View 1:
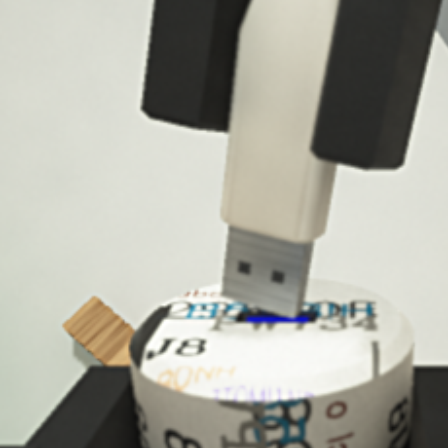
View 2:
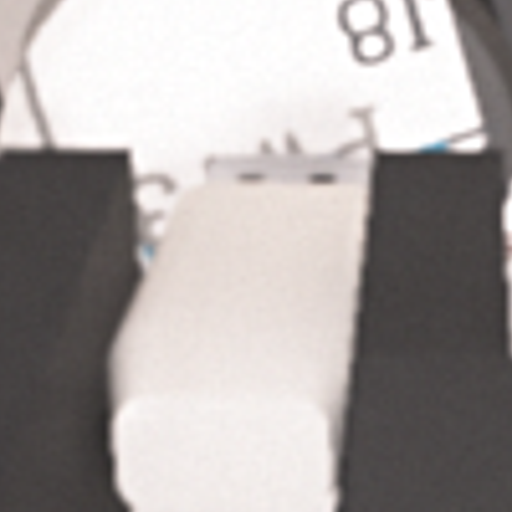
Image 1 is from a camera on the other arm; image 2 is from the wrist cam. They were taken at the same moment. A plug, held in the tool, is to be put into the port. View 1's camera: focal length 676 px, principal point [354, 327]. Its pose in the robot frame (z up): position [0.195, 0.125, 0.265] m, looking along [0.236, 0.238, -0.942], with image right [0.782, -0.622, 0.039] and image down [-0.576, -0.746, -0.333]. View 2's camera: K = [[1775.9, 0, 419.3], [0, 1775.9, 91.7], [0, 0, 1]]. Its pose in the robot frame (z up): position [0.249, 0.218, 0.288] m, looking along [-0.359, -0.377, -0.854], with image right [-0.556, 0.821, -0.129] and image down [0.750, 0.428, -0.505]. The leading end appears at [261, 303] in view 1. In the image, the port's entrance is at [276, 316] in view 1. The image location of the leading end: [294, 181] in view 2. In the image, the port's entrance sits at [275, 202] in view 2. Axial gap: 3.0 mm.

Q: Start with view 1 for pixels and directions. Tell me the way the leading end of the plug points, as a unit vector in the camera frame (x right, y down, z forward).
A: [-0.18, 0.90, 0.39]
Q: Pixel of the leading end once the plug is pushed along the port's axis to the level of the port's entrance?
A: [262, 321]
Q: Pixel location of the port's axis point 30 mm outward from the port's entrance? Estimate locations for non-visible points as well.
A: [267, 116]
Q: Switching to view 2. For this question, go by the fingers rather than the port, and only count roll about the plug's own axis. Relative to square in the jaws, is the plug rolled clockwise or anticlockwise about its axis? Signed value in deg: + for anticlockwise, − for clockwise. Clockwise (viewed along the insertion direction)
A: 0
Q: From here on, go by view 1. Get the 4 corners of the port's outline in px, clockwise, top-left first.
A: [238, 310], [318, 310], [316, 323], [233, 323]
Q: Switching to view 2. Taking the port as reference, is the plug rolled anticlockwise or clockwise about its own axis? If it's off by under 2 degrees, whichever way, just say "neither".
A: clockwise
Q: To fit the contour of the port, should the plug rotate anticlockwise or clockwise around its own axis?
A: anticlockwise
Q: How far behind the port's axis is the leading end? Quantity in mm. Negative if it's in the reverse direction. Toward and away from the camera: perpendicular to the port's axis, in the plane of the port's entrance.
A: -2.1
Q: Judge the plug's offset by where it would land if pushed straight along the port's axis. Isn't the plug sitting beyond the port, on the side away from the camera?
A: No
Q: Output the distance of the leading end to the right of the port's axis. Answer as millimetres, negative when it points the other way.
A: 1.9
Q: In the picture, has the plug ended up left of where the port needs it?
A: No
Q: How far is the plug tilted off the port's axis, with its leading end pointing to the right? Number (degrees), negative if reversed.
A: 11
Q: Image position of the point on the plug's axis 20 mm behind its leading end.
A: [267, 284]
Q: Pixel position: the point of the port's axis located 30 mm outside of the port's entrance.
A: [312, 343]
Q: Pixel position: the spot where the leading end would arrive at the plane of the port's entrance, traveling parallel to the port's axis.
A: [291, 170]
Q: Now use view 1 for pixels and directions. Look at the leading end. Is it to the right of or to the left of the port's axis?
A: left
